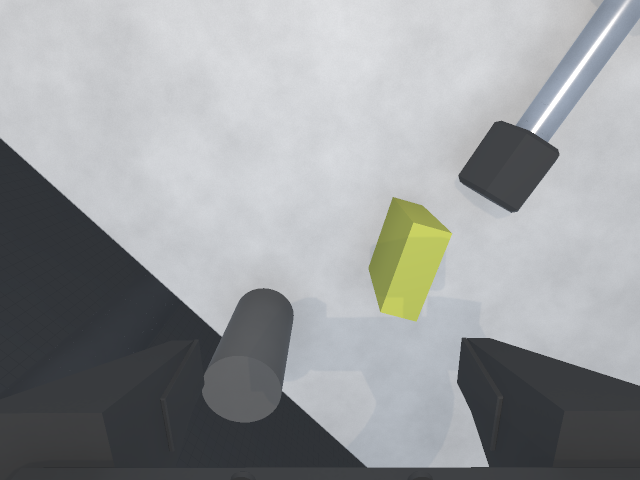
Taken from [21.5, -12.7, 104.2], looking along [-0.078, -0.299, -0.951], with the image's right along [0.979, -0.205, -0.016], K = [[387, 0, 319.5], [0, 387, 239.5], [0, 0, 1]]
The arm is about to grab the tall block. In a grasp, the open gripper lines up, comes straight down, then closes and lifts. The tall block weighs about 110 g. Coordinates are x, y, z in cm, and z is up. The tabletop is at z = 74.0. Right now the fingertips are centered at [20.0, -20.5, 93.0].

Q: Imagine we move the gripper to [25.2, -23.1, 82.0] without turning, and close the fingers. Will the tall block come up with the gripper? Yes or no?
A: No

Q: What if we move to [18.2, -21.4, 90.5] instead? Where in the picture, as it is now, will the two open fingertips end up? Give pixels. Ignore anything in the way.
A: [184, 350] and [395, 348]

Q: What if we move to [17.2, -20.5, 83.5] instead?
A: [205, 270] and [354, 268]
